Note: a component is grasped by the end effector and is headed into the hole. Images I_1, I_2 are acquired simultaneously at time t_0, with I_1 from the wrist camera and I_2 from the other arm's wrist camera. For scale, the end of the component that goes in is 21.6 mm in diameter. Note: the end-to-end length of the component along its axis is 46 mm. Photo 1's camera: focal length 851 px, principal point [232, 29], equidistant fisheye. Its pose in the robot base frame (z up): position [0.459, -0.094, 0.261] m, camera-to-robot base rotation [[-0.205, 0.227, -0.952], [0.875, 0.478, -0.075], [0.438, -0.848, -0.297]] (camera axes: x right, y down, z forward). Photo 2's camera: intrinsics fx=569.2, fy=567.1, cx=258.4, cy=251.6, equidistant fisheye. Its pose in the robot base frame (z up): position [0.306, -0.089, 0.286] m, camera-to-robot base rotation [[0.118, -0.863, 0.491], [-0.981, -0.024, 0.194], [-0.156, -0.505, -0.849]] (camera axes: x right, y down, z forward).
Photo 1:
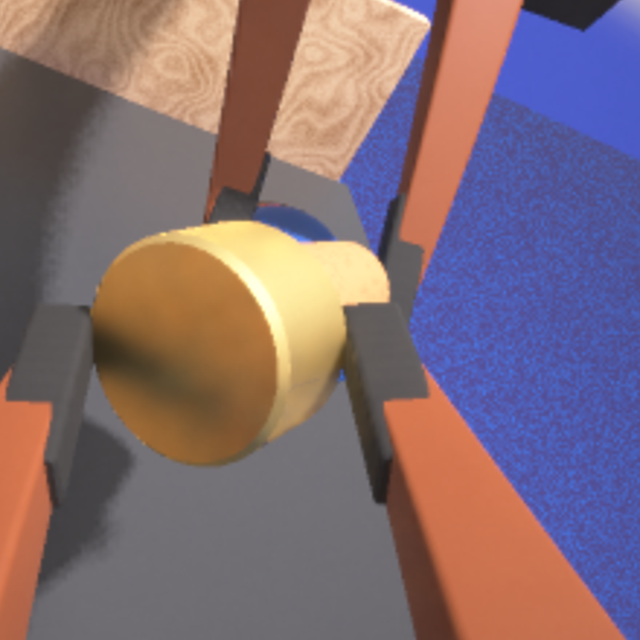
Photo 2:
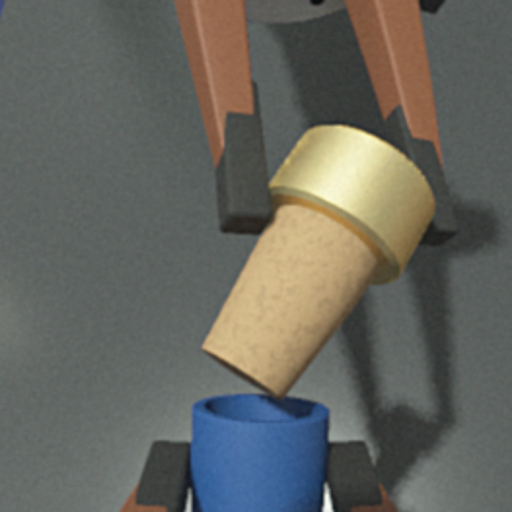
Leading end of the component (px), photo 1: [342, 290]
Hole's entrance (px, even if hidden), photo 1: [302, 322]
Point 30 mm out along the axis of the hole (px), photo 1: [322, 355]
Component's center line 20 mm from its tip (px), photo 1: [283, 314]
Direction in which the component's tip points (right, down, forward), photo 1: [0.54, 0.09, 0.84]
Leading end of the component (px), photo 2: [241, 374]
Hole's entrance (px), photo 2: [261, 406]
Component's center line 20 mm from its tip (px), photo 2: [300, 283]
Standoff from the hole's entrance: 7 mm
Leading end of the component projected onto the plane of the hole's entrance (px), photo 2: [240, 415]
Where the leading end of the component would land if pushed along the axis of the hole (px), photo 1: [336, 285]
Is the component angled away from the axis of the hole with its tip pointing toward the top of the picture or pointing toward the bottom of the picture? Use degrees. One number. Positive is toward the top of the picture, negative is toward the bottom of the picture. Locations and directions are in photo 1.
+4
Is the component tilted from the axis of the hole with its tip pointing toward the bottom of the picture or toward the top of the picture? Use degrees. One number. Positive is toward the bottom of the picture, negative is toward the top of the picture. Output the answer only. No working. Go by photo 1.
-4
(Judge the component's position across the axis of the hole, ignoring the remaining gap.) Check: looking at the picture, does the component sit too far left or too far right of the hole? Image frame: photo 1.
Too far right
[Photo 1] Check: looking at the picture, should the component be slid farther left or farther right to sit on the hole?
Farther left
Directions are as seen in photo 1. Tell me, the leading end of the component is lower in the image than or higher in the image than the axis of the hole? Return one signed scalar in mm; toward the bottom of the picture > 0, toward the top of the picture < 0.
-7
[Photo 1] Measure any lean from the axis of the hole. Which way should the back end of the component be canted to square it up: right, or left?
It should be canted right.
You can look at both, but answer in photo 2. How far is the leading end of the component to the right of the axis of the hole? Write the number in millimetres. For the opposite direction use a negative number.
-4
